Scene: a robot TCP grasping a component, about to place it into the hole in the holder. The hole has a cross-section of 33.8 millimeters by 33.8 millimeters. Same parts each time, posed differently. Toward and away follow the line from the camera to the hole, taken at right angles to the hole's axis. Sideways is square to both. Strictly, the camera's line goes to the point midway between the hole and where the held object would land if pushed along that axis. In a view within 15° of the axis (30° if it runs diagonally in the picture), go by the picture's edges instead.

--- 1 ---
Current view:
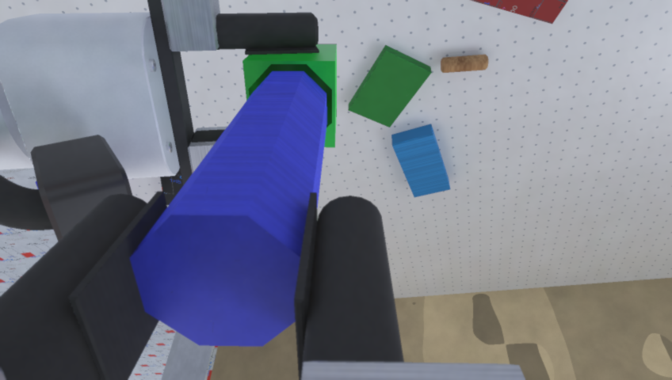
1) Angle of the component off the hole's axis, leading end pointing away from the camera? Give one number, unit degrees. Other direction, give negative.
0.0
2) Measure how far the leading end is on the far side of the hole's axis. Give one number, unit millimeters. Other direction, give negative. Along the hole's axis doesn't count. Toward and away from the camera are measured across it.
0
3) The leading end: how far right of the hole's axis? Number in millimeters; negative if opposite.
0
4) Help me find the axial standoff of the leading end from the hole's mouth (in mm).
3 mm

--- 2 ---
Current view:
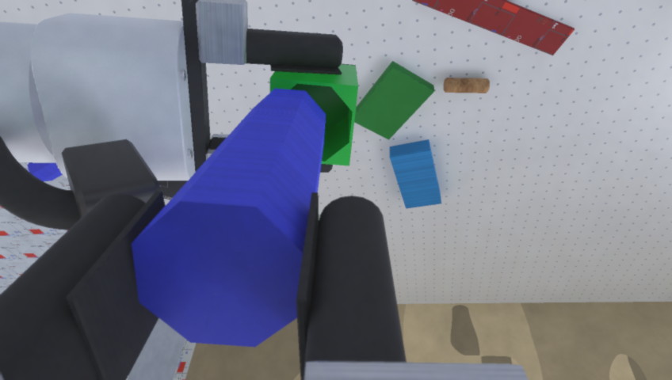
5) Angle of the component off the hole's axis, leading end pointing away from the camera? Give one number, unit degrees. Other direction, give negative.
4.6
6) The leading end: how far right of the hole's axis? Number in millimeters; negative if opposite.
-9
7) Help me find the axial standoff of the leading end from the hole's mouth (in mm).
7 mm

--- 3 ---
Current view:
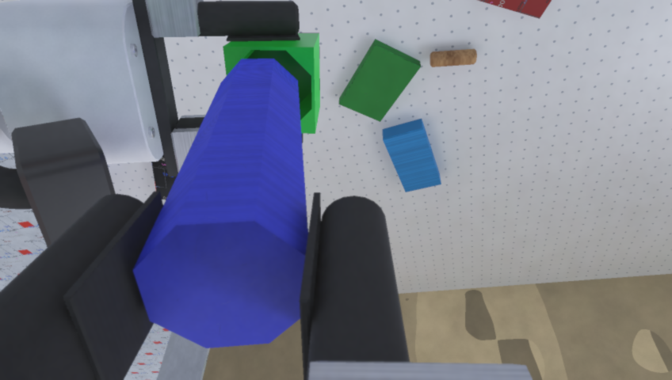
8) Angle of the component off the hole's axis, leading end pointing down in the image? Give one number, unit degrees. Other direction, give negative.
-3.2
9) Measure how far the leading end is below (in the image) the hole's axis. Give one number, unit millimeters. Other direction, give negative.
-1
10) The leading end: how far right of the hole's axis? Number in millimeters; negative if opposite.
-3
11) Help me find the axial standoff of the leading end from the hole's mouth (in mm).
9 mm

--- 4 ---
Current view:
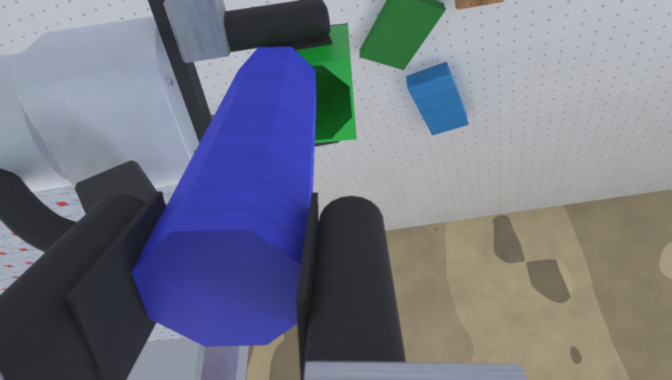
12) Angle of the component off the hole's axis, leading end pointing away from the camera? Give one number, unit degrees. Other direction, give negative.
5.4
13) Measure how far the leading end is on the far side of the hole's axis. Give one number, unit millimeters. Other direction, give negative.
-7
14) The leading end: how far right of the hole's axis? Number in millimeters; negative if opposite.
-14
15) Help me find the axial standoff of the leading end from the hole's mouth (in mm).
2 mm

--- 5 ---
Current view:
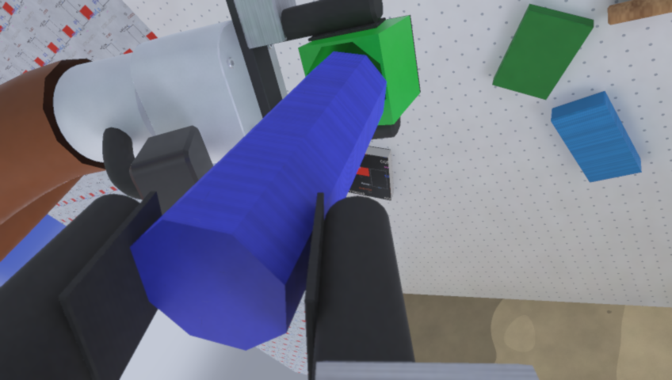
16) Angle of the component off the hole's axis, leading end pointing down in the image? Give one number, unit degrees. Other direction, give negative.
-0.2
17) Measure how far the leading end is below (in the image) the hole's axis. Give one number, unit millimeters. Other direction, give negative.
-2
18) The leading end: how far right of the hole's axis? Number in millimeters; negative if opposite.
6
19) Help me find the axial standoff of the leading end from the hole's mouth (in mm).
11 mm

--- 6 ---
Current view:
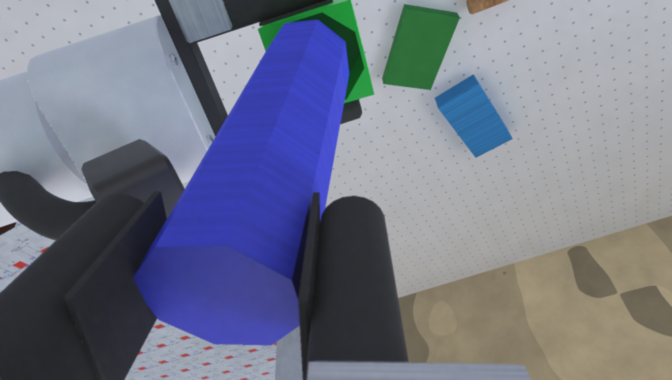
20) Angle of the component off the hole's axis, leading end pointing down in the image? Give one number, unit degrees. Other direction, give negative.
-12.9
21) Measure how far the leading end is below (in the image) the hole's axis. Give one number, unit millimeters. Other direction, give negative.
-1
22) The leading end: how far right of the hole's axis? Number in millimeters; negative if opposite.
-3
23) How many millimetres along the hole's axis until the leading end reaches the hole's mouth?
Hard to tell when looking along the axis: probably 0 to 16 mm. A look from the side would help.
